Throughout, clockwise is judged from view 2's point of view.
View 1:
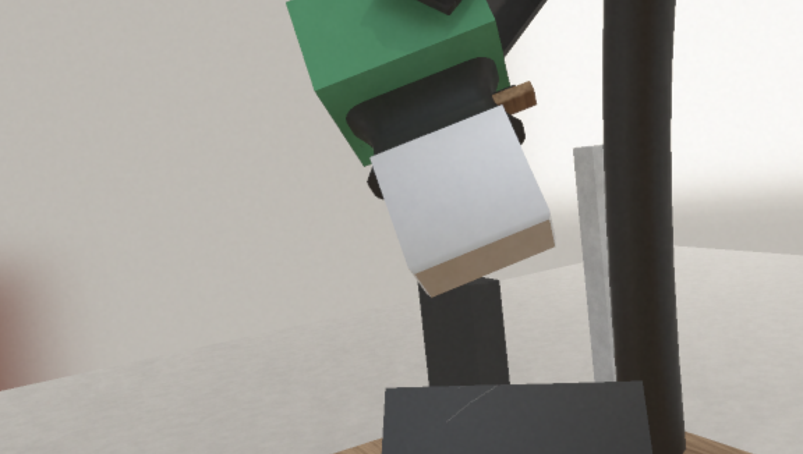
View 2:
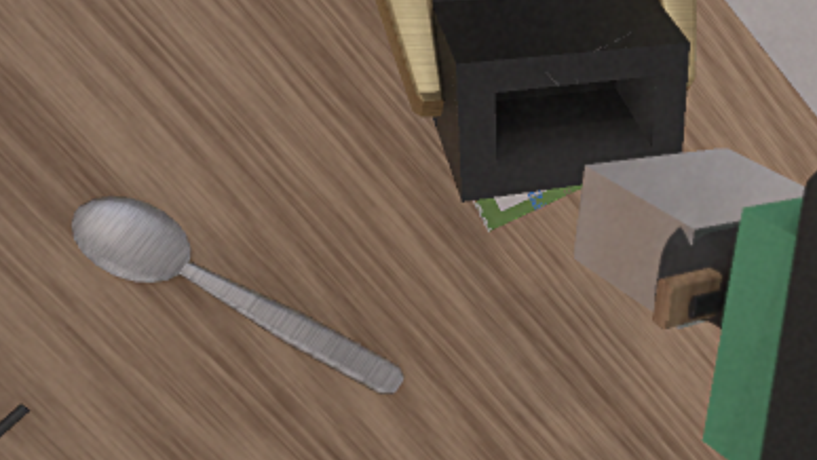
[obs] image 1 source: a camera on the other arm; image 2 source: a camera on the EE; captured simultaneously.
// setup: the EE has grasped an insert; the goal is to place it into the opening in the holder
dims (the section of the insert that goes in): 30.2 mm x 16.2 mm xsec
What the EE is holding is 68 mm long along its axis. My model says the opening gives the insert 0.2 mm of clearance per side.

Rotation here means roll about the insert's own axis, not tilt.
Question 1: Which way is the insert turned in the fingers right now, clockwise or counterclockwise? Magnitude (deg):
17 degrees clockwise
